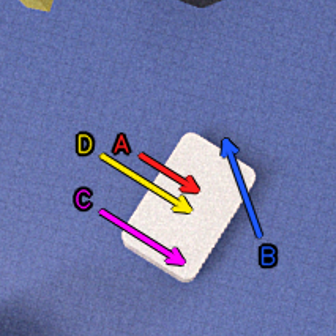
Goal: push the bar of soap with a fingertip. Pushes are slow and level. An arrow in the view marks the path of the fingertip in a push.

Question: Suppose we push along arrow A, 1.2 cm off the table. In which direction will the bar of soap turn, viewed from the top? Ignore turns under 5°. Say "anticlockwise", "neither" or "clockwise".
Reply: clockwise
